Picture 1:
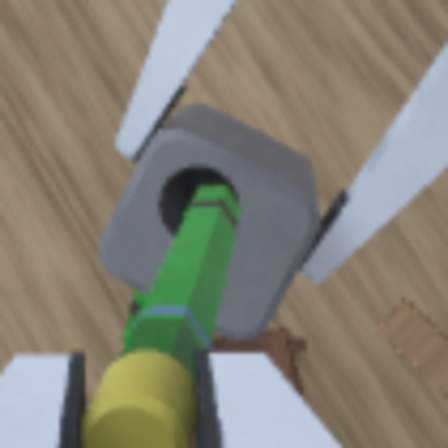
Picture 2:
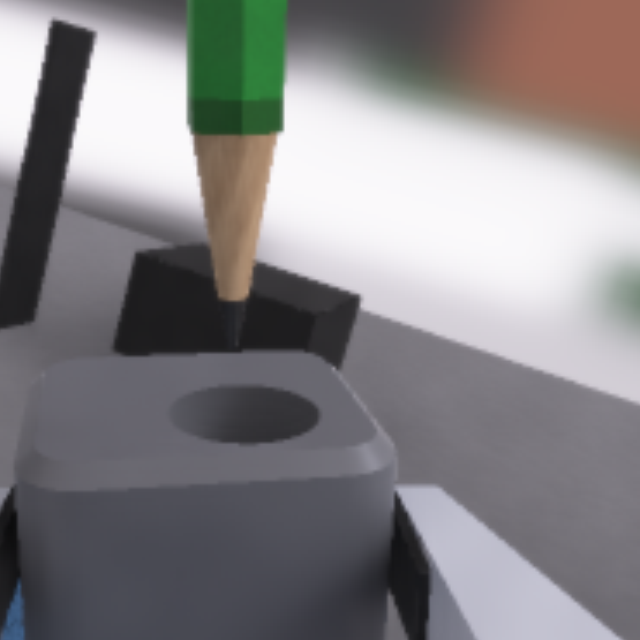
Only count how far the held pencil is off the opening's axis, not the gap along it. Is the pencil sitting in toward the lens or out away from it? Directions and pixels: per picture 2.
in
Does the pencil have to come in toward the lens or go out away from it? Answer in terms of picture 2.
out
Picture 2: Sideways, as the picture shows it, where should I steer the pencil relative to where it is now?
Further right
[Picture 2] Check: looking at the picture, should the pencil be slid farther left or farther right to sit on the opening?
Farther right
